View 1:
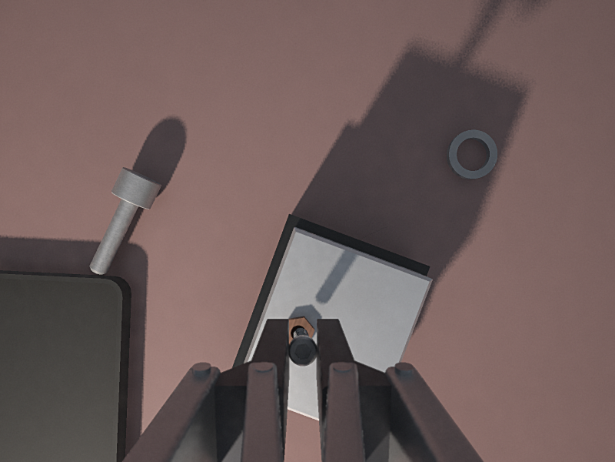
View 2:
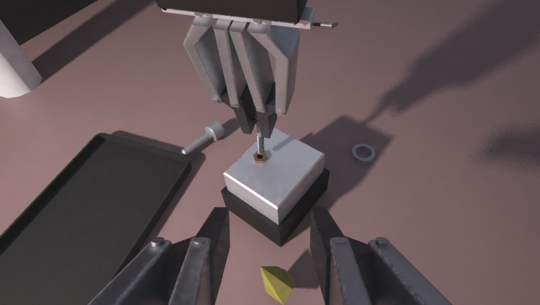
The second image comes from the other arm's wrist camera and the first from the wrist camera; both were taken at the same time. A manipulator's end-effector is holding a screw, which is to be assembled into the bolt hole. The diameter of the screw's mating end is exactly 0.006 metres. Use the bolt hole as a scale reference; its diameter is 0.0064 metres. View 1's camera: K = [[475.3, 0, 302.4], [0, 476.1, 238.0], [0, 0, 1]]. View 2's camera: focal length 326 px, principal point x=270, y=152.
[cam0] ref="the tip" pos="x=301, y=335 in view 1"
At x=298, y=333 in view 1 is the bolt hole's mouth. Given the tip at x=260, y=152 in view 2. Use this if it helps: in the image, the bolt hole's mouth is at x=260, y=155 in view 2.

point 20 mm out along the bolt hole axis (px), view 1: x=297, y=345
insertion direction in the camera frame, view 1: [0.00, -0.03, 1.00]
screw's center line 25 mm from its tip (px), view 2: x=260, y=131
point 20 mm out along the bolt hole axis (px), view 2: x=258, y=141
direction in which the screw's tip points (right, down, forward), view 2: [0.00, 0.71, 0.71]
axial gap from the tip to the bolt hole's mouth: 5.4 mm
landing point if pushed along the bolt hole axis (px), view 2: x=261, y=155
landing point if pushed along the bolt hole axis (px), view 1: x=301, y=332
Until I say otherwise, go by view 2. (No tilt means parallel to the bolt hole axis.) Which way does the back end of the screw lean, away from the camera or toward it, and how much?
Away from the camera, 5 degrees.
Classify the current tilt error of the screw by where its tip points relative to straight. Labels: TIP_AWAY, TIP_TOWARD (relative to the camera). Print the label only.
TIP_TOWARD
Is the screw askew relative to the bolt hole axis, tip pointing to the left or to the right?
left
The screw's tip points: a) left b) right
a
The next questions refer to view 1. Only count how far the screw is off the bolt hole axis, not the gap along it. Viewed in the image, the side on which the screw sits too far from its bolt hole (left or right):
Right
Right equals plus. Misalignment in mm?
1.1 mm
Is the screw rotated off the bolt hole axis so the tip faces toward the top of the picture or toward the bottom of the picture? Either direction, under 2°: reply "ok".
down
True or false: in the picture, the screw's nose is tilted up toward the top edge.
False
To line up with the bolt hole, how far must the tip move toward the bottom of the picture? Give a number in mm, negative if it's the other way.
+0.4
